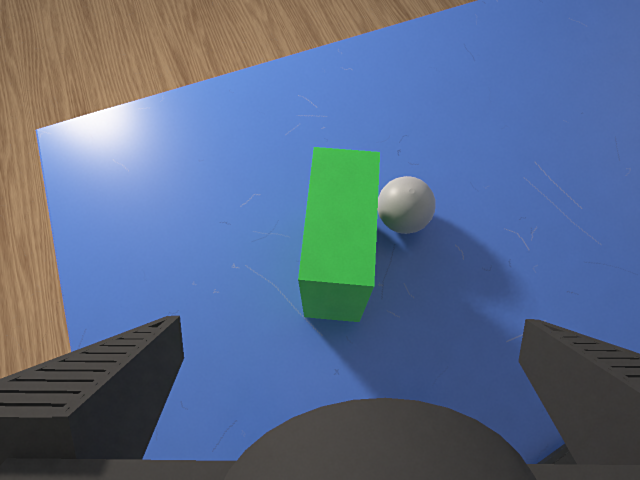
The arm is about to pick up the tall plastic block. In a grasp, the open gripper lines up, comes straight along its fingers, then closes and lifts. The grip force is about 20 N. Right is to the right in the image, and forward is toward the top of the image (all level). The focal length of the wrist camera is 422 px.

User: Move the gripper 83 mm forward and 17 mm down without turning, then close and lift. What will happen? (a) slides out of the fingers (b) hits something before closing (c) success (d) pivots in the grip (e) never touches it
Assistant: e

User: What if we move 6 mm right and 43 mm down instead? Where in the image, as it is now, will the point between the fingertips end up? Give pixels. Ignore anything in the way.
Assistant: (359, 356)

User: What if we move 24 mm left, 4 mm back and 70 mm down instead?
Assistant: (291, 372)

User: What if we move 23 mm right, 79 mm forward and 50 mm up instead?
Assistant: (434, 31)

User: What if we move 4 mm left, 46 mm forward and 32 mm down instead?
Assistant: (333, 244)

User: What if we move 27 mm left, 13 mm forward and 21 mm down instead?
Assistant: (277, 312)

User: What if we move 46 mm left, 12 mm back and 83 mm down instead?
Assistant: (247, 392)

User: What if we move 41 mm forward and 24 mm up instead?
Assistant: (353, 191)
